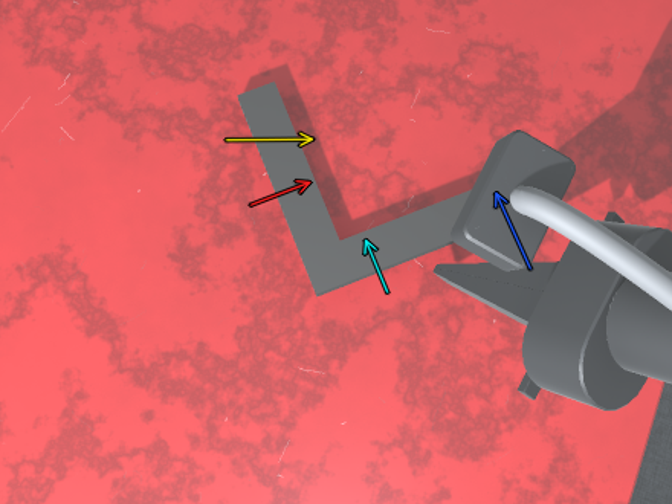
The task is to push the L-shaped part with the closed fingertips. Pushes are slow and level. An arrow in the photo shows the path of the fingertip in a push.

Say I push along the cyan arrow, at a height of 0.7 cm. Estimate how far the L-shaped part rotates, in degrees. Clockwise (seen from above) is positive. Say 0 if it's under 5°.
0
